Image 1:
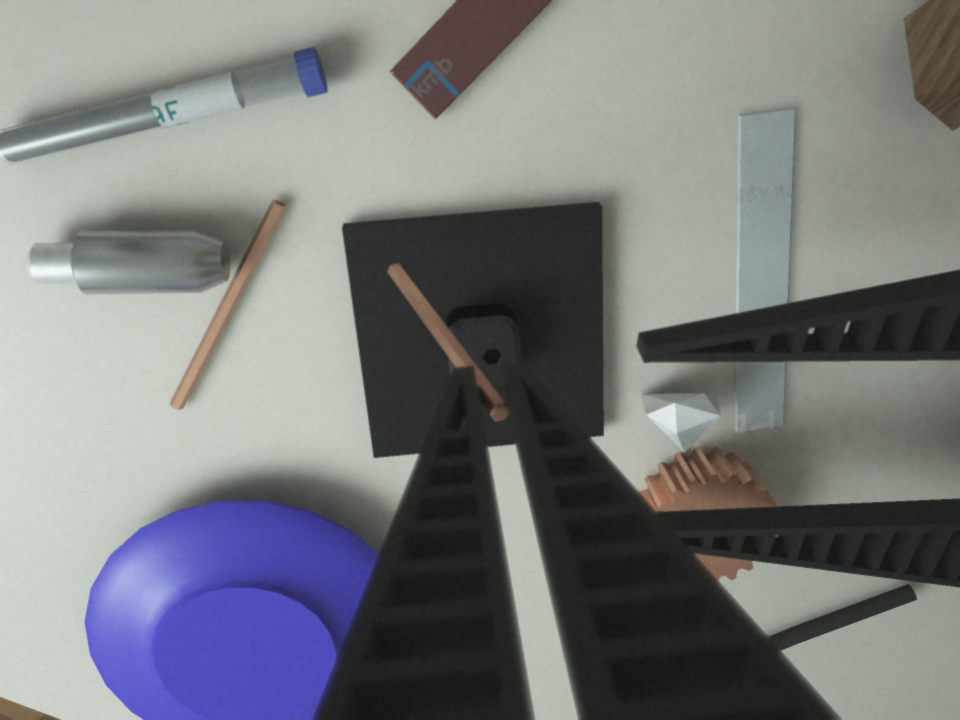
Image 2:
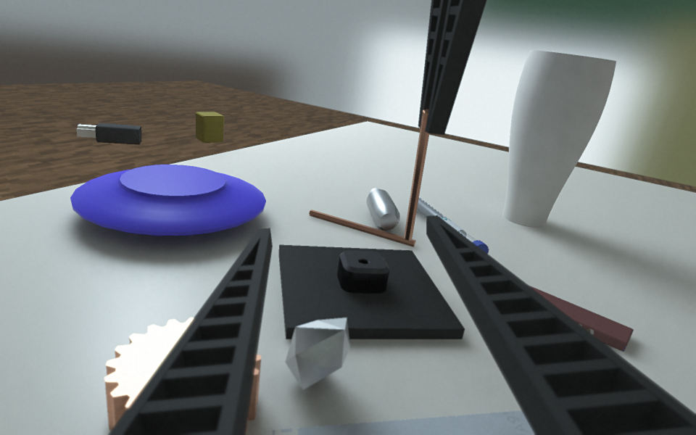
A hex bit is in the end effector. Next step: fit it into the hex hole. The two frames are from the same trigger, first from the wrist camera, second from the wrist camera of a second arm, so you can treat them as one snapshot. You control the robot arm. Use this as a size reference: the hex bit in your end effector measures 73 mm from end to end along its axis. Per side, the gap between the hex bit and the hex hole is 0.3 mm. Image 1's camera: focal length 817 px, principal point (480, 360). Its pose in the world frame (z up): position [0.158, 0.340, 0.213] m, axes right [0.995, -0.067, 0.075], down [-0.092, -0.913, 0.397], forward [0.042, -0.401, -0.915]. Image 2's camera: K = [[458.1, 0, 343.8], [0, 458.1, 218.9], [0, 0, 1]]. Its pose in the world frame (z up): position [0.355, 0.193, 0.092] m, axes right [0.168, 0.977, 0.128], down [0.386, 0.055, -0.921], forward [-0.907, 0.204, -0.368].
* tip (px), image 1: (394, 270)
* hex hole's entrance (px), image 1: (492, 357)
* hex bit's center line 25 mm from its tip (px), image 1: (424, 310)
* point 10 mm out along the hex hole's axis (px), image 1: (495, 371)
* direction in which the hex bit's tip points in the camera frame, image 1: [-0.37, -0.48, 0.79]
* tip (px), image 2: (407, 238)
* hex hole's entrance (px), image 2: (363, 261)
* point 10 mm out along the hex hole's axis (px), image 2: (366, 241)
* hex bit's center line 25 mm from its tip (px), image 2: (413, 200)
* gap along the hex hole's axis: 1.6 mm
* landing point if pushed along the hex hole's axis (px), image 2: (407, 240)
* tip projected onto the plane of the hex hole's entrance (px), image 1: (395, 268)
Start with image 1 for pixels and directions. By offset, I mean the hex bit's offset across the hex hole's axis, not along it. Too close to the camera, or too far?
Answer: Too close.
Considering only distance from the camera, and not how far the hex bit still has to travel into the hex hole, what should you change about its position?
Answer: Move it farther from the camera
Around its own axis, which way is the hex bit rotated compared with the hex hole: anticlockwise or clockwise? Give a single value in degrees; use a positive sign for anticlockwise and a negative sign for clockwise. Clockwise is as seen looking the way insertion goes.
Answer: -1.0
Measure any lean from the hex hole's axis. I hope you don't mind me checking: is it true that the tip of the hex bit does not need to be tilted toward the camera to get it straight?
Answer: Yes
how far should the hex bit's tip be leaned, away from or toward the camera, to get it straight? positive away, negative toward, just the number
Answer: +9.0°
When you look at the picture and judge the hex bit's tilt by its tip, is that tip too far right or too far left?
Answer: The tip is too far left.
